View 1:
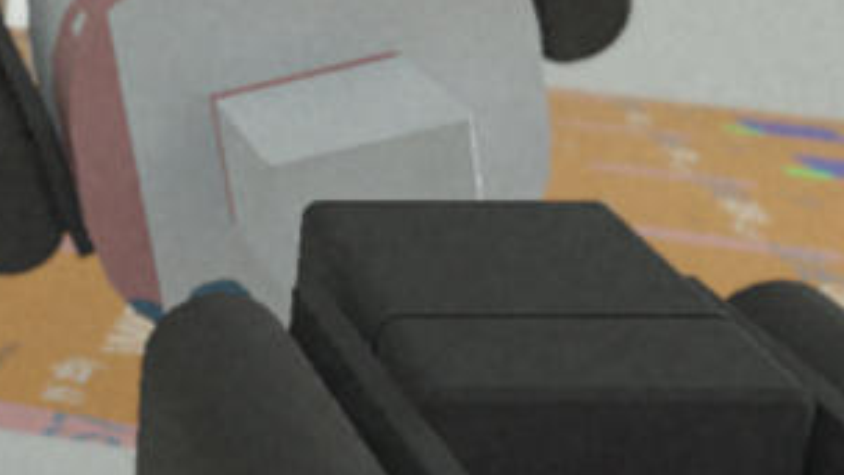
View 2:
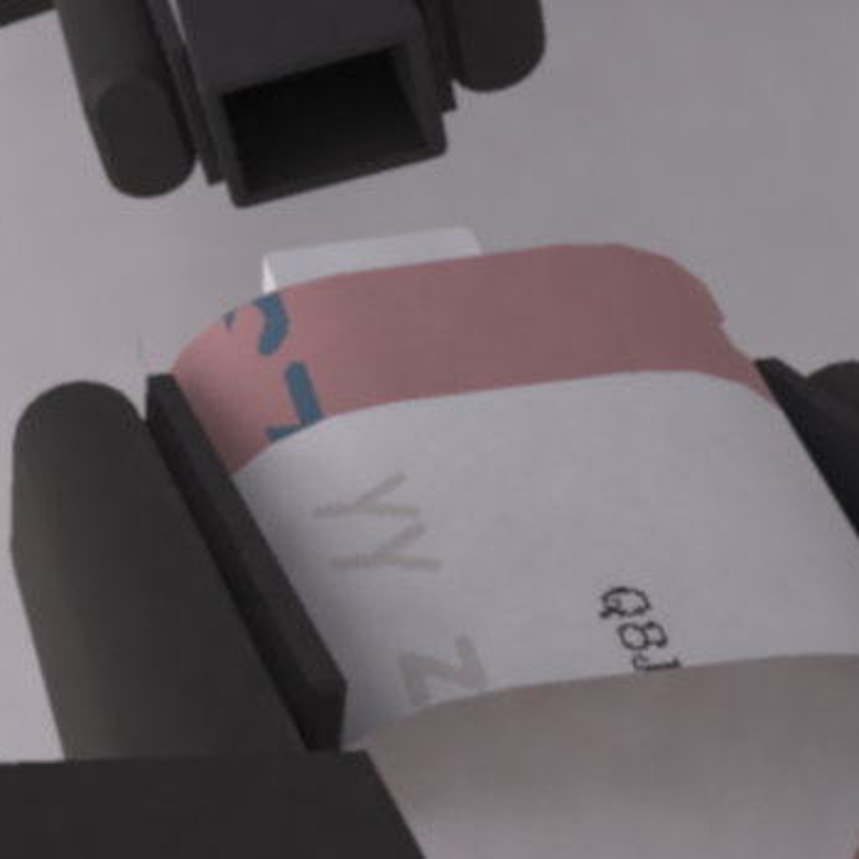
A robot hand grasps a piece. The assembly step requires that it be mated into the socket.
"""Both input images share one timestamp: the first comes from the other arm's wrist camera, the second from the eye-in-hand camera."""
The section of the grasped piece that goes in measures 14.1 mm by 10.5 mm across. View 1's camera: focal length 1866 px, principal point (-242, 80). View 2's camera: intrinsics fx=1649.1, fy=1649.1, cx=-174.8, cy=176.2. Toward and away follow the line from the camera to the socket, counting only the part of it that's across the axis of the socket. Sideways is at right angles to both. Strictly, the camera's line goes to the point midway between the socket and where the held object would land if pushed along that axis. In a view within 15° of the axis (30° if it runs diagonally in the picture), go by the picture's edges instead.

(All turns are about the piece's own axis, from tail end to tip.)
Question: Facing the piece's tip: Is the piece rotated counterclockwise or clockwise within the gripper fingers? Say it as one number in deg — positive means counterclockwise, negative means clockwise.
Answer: -8
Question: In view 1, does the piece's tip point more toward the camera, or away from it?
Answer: toward
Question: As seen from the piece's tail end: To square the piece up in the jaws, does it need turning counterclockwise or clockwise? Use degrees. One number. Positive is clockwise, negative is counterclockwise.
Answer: 8
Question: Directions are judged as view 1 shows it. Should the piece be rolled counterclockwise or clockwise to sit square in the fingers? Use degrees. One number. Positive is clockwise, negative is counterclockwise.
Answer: -8
